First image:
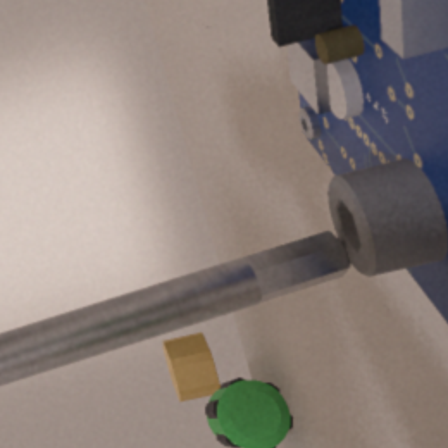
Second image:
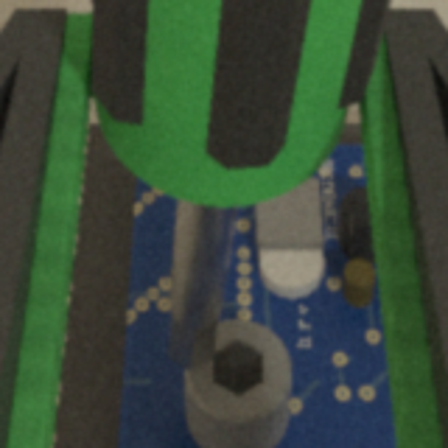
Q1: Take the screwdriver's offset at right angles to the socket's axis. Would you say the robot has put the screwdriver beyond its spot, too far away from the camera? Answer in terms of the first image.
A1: Yes

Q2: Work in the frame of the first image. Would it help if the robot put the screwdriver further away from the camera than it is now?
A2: No

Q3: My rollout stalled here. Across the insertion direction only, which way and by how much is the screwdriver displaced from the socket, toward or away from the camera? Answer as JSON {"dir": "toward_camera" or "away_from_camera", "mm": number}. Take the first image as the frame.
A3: {"dir": "away_from_camera", "mm": 4.4}

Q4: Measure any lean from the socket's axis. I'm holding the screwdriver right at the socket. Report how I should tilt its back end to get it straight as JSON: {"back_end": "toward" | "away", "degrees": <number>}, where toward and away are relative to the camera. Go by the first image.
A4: {"back_end": "away", "degrees": 10}

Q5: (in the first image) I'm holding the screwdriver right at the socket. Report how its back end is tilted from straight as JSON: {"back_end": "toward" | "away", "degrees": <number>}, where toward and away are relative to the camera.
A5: {"back_end": "toward", "degrees": 10}

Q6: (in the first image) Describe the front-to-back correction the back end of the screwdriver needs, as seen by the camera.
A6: Leaning away from the camera

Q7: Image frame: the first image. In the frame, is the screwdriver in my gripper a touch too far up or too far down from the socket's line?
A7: down

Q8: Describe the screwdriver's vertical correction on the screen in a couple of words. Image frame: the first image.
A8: Move it up

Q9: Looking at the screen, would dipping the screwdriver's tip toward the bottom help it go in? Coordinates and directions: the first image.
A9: Yes
